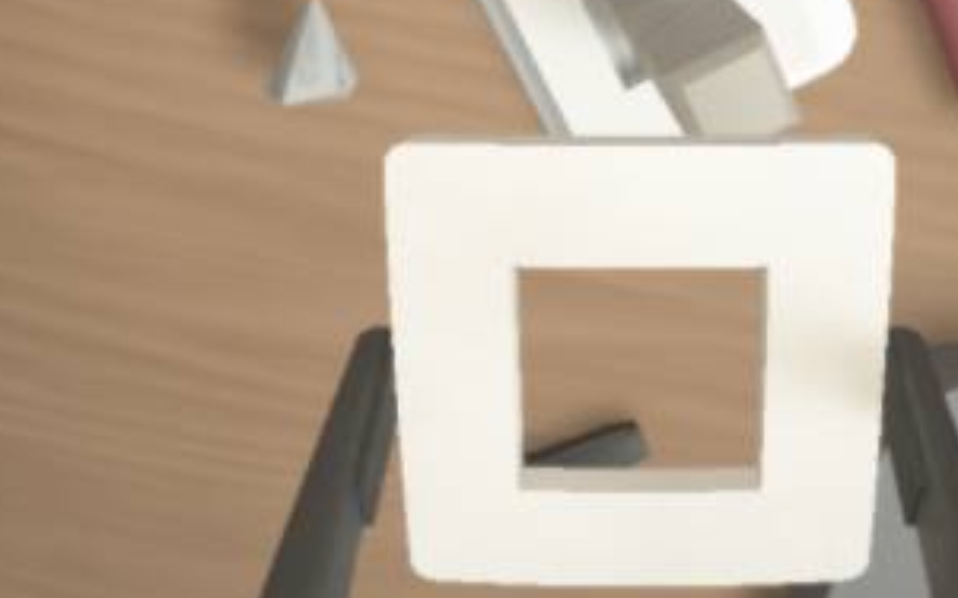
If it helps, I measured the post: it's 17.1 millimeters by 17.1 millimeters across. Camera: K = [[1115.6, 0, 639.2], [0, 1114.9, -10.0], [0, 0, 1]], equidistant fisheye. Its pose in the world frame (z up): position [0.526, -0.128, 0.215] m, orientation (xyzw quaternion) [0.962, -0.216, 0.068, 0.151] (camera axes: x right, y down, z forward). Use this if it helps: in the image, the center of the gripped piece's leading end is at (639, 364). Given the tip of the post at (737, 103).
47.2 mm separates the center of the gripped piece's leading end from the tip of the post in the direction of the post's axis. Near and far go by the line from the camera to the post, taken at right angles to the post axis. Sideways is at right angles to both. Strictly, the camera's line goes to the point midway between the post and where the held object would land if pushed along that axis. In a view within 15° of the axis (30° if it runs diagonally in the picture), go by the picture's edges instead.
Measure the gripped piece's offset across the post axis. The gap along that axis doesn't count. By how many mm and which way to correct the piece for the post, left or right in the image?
27.4 mm right

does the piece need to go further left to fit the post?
no

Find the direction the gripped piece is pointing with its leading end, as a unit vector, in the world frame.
[0.10, -0.26, -0.96]

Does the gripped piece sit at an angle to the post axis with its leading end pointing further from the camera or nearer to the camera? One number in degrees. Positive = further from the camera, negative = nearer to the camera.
15.4

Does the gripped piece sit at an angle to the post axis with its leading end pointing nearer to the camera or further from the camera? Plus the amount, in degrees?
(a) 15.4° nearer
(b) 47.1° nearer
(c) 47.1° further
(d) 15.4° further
d

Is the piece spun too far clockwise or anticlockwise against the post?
clockwise

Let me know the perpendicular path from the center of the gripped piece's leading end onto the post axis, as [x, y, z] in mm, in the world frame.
[27.4, 1.1, 0.0]

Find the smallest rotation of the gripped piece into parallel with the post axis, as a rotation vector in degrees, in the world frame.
[15, 6, 0]

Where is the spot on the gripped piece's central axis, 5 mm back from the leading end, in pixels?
(639, 382)

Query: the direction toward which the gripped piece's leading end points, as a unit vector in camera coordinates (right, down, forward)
[0.00, -0.07, 1.00]

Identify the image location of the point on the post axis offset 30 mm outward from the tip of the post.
(802, 187)

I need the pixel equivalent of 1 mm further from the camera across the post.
5.9

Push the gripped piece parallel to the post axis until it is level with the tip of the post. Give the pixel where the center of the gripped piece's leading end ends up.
(577, 189)
